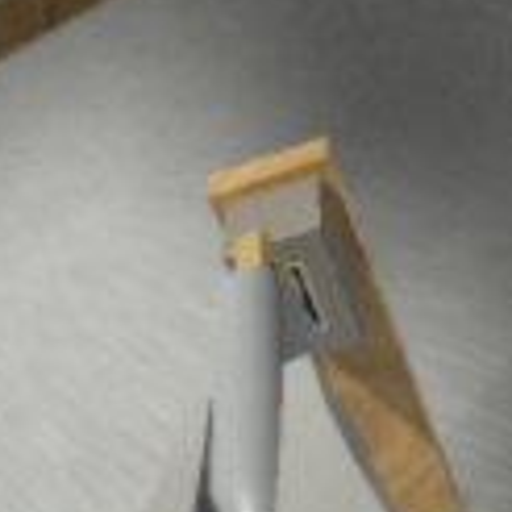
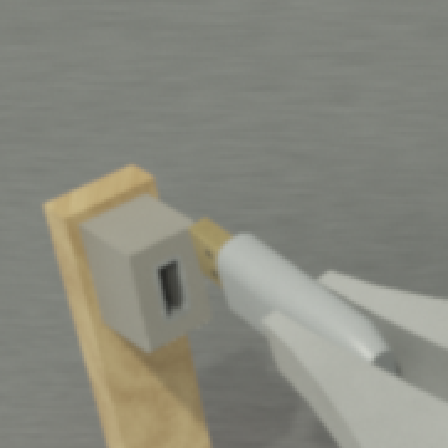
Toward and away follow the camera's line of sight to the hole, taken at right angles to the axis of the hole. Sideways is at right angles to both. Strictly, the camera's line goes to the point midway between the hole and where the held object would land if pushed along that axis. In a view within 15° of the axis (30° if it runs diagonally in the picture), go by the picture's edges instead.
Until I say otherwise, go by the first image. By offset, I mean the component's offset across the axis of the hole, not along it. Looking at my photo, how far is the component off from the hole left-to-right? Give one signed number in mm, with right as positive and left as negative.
-4.3 mm
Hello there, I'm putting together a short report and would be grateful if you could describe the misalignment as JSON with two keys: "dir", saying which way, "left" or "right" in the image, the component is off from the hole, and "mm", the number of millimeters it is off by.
{"dir": "left", "mm": 4.3}
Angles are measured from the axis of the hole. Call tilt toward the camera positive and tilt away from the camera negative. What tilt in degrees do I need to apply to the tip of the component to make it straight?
-5.7°
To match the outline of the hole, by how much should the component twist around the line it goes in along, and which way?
Clockwise, 8.9°.
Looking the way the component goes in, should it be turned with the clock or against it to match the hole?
With it
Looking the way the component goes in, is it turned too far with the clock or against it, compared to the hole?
Against it
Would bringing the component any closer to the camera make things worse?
Yes
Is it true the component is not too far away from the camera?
Yes
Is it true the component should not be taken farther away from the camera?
No
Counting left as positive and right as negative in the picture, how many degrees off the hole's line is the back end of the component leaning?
-2.0°
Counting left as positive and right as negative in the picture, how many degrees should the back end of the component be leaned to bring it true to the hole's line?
2.0°
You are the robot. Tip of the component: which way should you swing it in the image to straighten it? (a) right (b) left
a
